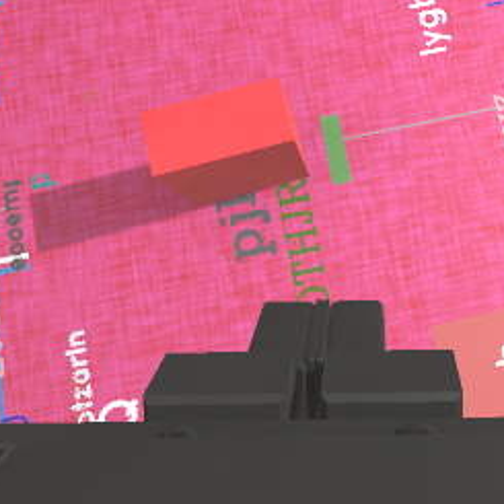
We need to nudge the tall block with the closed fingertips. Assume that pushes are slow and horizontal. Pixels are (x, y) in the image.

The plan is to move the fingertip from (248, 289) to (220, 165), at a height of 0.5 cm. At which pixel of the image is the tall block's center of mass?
(233, 148)

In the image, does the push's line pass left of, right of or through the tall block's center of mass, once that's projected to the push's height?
Left of it

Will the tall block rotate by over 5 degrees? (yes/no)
yes
